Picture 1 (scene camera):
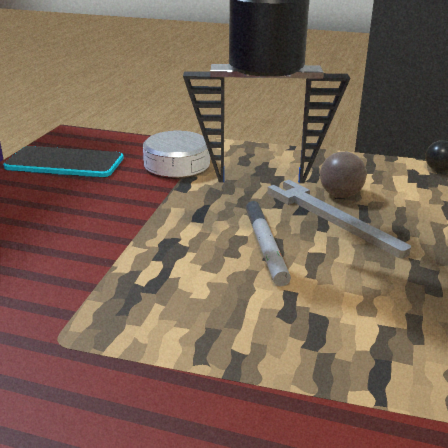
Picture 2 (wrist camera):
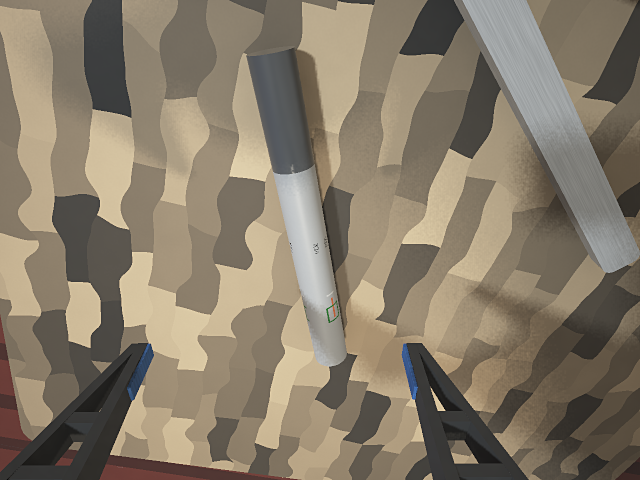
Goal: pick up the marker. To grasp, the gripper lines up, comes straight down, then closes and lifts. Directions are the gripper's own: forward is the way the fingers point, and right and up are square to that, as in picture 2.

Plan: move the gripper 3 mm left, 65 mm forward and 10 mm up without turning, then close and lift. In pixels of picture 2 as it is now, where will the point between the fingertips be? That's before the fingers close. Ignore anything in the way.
[280, 211]

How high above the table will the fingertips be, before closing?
7 mm

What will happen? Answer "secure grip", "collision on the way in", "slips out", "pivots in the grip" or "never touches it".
secure grip
